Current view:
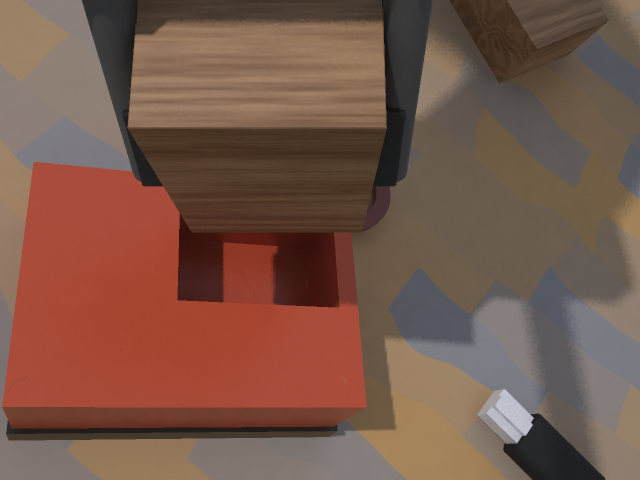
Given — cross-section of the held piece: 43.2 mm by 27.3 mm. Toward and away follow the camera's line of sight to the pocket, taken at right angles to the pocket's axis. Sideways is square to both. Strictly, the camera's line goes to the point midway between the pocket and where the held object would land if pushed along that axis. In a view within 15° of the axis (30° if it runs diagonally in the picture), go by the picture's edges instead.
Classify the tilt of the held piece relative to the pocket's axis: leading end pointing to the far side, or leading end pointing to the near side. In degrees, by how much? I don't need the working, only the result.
far side, 16.3 degrees

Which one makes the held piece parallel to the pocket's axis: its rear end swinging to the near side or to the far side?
far side

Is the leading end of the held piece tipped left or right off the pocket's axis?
right

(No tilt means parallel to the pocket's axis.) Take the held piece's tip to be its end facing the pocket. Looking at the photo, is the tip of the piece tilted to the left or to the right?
To the right.

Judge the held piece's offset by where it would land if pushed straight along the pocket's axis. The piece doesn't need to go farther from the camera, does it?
No, it doesn't.

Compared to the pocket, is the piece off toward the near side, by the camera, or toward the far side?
Toward the far side, 3.8 mm.

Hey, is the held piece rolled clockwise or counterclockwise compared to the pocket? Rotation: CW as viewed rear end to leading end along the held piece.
clockwise

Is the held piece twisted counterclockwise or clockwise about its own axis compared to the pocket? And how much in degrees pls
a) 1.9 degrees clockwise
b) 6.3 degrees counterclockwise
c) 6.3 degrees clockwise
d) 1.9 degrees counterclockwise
a
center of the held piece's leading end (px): (277, 182)
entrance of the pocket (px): (259, 253)
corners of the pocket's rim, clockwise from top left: (180, 198), (332, 212), (339, 307), (177, 300)
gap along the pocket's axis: 33.1 mm
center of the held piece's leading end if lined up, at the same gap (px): (289, 202)
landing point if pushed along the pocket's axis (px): (250, 235)
